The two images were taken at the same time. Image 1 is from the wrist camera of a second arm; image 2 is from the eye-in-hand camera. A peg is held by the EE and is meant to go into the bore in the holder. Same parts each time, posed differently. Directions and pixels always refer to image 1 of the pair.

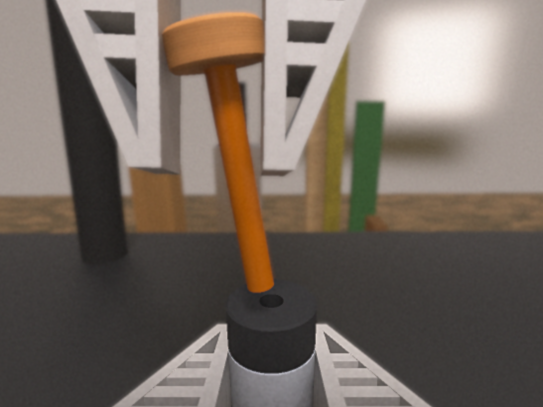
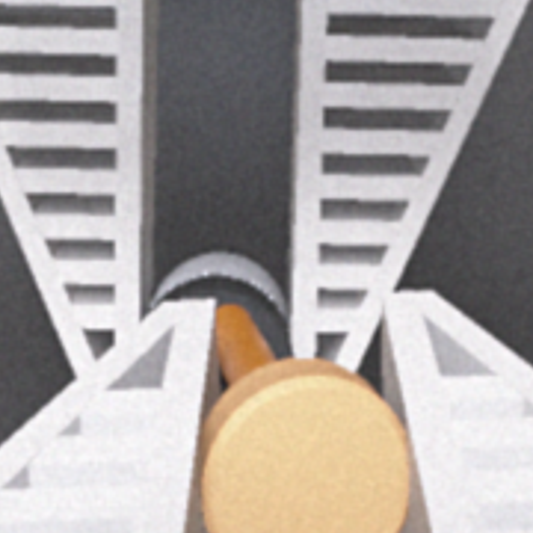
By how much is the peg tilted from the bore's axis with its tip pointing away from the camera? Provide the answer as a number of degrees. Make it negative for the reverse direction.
-2.1
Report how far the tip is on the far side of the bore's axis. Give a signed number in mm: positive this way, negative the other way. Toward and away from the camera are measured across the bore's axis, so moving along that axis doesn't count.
-6.0

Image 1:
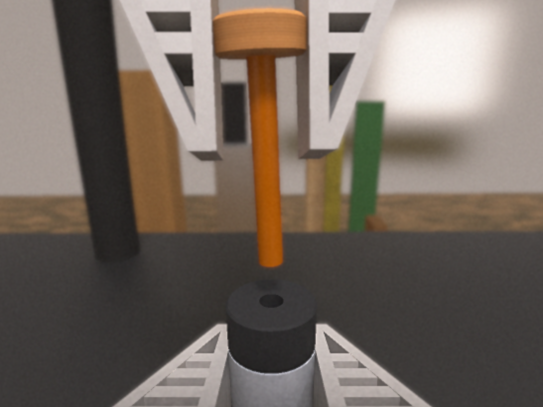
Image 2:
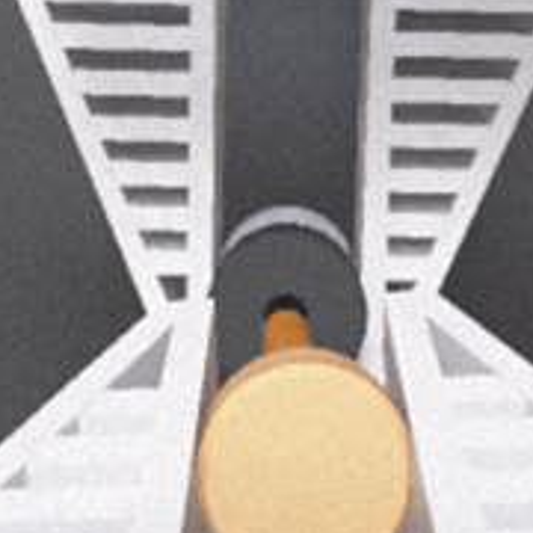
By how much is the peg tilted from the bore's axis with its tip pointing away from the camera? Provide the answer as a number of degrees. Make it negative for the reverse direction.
+0.1
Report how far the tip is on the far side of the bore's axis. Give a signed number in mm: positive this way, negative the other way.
-0.1

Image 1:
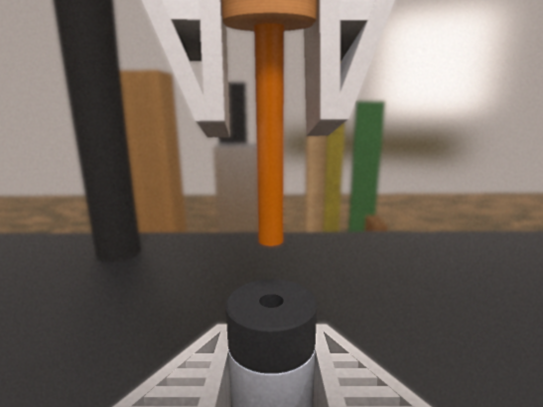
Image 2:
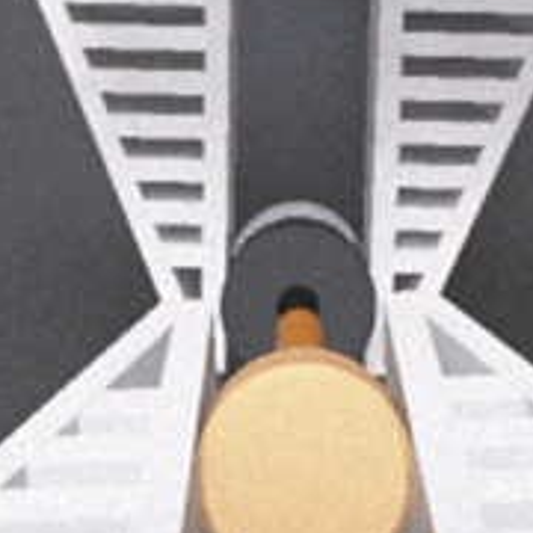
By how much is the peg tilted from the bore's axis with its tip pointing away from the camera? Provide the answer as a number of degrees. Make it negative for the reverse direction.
0.0
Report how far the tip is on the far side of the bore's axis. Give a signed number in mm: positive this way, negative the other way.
0.0

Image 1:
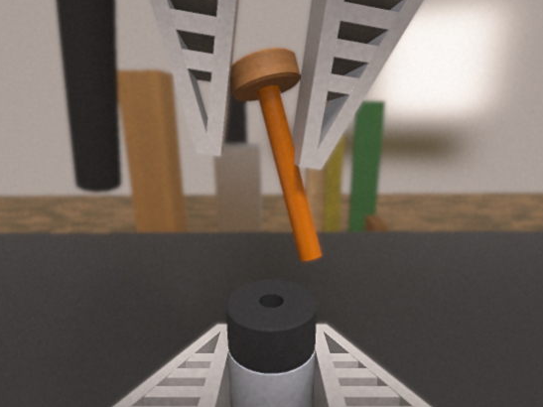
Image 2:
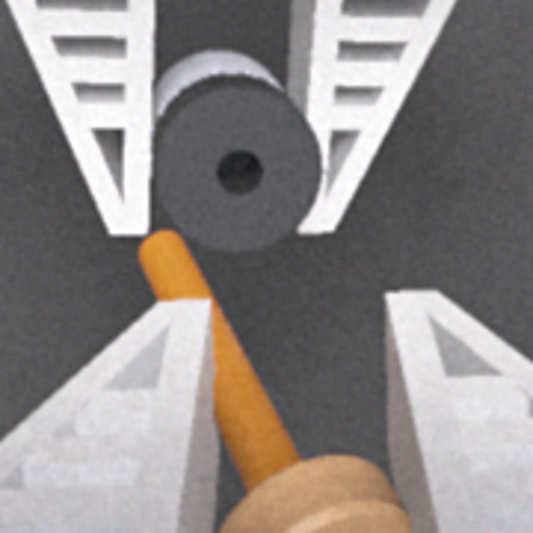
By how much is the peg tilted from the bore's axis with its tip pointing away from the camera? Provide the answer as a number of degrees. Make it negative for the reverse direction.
-15.2
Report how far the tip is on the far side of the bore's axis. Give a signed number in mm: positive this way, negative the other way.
+6.1

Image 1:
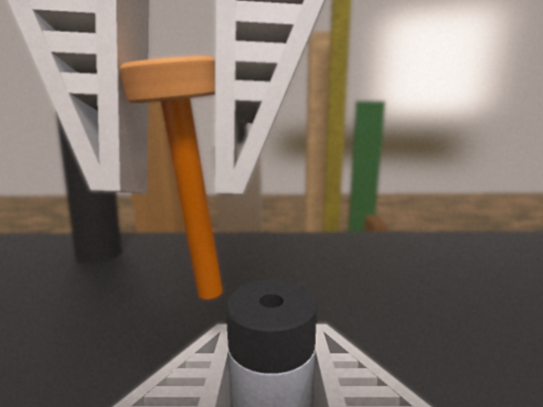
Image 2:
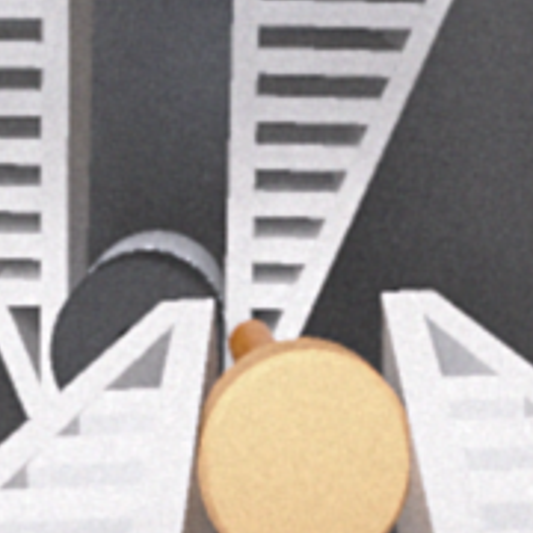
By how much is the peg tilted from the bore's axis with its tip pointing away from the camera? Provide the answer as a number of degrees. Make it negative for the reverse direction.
+1.2
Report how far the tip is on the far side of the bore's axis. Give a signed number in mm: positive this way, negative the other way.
-0.2

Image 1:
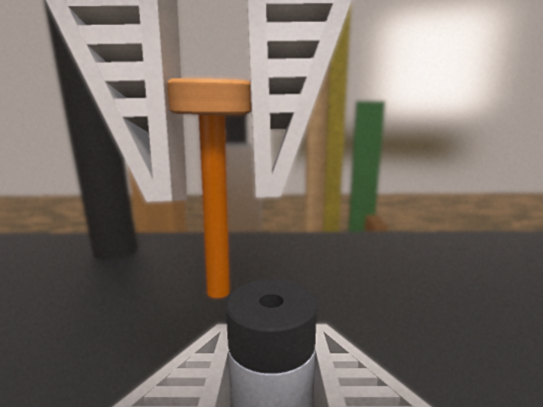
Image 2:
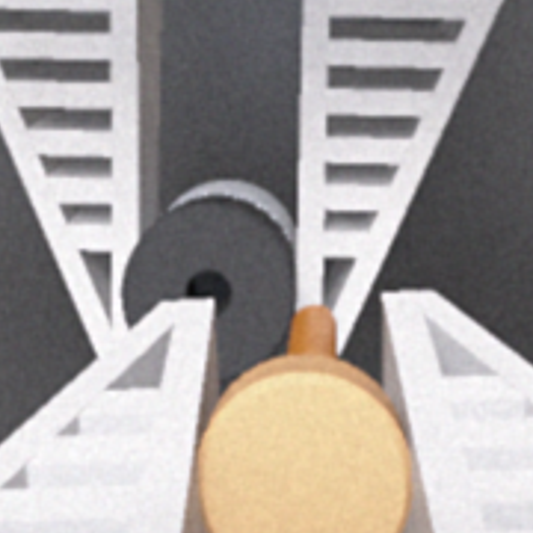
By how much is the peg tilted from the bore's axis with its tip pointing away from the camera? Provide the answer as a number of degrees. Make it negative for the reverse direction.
-0.8
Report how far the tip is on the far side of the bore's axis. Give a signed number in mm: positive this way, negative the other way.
+3.6
